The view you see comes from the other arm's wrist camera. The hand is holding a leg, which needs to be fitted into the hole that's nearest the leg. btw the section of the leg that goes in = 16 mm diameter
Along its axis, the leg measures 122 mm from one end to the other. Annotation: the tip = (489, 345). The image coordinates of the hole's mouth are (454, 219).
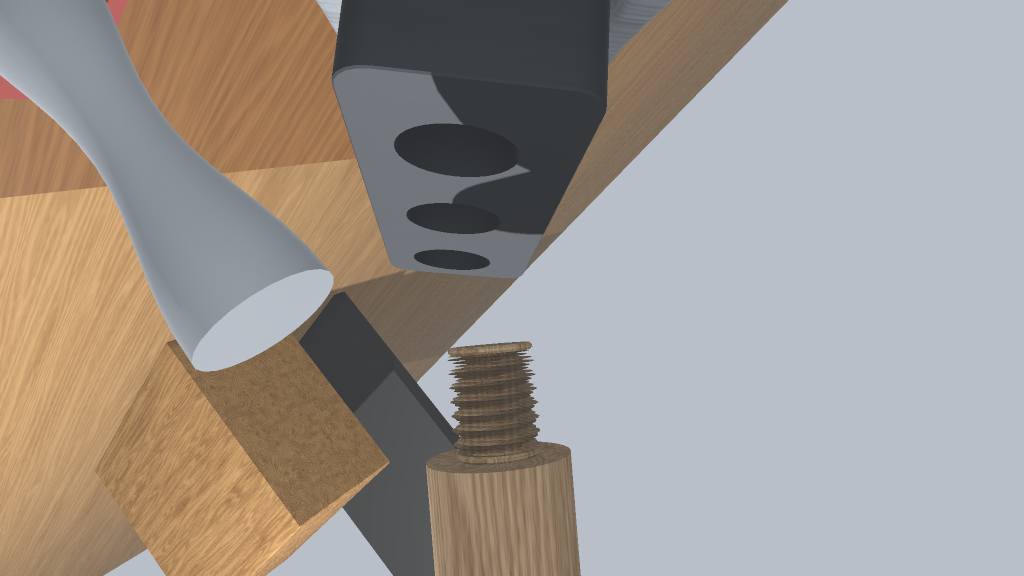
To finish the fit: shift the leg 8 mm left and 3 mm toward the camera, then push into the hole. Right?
Not yet. Swing the leg's tail end 9 degrees left and 9 degrees toward the camera, pivoting on its tip. Then make that move, and push it straight in.
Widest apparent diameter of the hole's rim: 95 px
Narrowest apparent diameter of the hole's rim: 30 px
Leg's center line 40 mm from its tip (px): (507, 569)
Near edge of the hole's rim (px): (453, 203)
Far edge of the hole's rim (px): (454, 233)
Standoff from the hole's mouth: 22 mm
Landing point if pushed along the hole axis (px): (497, 227)
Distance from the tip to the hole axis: 9 mm
